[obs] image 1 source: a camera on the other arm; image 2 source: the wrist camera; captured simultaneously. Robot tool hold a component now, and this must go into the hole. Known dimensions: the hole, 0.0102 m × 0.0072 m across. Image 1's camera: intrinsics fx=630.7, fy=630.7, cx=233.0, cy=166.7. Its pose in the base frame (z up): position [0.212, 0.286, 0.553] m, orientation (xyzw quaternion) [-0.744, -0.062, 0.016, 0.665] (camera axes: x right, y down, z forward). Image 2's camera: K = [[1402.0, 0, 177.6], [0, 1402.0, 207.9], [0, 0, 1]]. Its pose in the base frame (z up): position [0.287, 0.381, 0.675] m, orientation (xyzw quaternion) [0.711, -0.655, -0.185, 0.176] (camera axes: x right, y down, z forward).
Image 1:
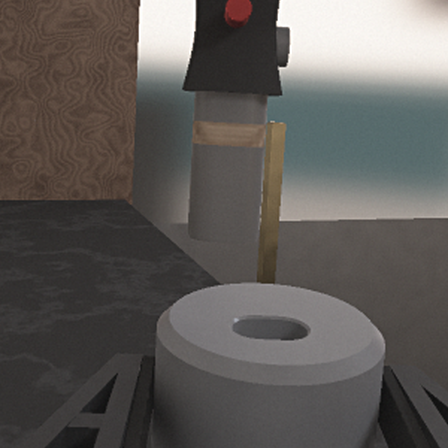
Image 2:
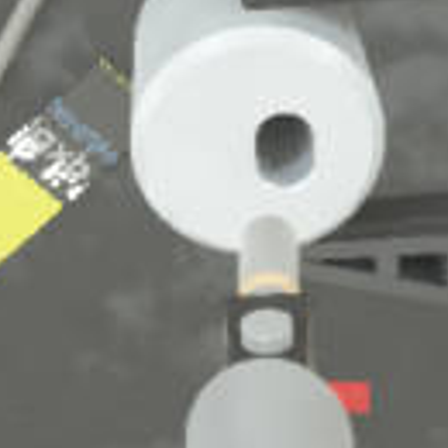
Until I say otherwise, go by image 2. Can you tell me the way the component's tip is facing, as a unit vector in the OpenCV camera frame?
[0.06, -0.49, 0.87]

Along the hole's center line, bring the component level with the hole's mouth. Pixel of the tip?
x=263, y=202

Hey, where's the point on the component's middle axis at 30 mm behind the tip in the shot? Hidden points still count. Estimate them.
x=269, y=405

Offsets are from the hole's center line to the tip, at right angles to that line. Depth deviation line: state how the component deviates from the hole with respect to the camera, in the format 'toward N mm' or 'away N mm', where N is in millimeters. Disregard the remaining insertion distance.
away 6.6 mm

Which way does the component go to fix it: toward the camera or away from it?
Toward the camera, 6.6 mm.

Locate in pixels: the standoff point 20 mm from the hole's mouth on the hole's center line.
x=298, y=235

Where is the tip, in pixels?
x=269, y=248

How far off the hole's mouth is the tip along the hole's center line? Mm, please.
11.2 mm

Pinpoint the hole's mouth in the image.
x=285, y=151

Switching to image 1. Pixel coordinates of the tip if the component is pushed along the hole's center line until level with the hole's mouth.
x=218, y=316

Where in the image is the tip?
x=223, y=237

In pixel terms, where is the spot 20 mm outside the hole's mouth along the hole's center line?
x=280, y=179

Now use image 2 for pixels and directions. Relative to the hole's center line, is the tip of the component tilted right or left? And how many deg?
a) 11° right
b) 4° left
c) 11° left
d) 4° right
d

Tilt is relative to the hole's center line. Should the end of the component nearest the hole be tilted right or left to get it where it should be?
left

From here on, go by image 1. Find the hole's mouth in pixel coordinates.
x=270, y=327

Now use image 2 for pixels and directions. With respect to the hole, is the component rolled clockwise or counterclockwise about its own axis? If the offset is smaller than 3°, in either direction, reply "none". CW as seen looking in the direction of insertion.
none

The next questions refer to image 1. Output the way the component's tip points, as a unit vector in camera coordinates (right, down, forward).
[-0.06, 0.99, 0.09]

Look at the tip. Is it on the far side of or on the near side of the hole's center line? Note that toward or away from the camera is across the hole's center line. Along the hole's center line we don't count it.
Far side

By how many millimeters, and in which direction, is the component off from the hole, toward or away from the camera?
2.4 mm away from the camera
